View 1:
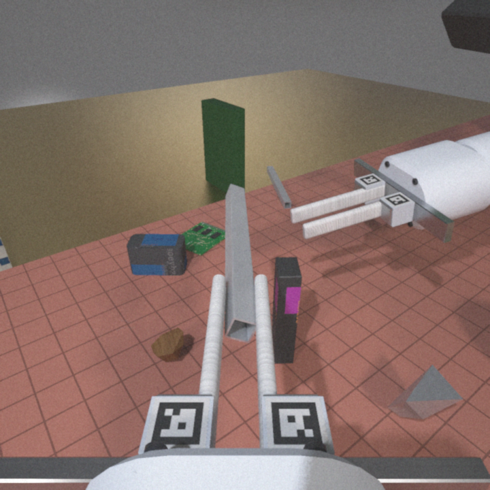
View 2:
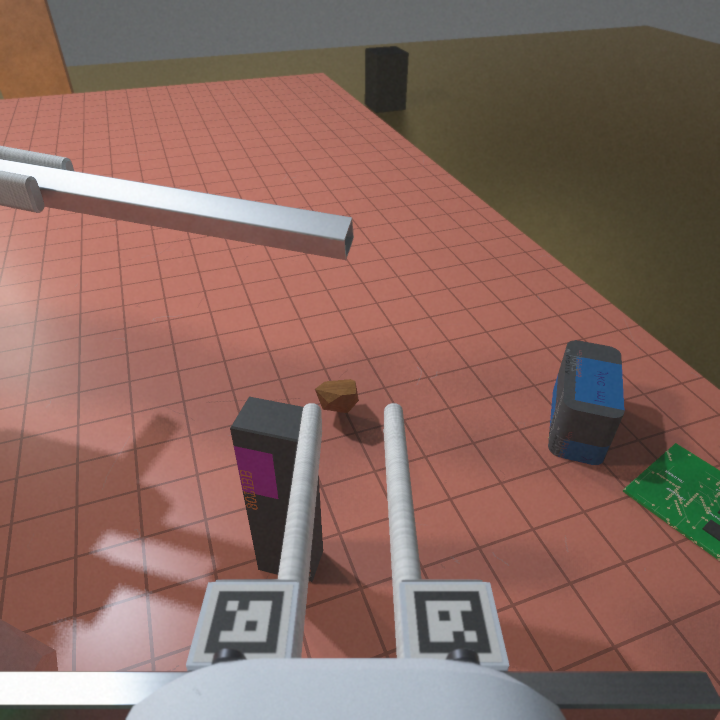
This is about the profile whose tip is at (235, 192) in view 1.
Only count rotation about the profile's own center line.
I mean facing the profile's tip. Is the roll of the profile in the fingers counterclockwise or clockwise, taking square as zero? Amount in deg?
Counterclockwise, 21 degrees

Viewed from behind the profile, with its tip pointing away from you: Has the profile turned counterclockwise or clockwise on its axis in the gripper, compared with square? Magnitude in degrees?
Clockwise, 21 degrees

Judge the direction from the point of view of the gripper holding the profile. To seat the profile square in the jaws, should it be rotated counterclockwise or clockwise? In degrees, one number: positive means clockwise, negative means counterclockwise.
-21

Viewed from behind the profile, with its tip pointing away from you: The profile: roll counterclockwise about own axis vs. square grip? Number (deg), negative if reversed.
-21
